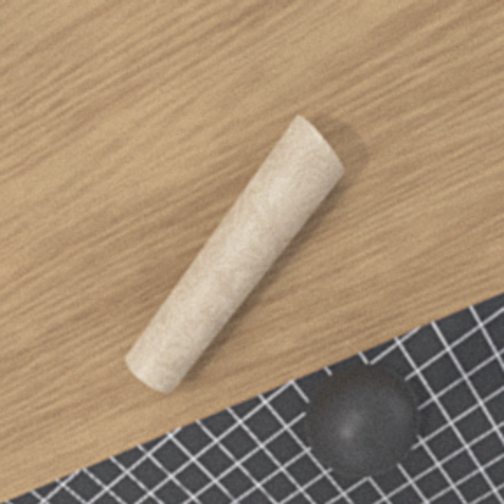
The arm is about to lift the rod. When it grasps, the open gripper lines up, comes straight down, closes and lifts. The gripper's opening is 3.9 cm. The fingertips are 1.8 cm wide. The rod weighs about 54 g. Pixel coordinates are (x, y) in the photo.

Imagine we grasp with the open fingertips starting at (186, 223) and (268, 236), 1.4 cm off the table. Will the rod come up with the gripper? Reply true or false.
false
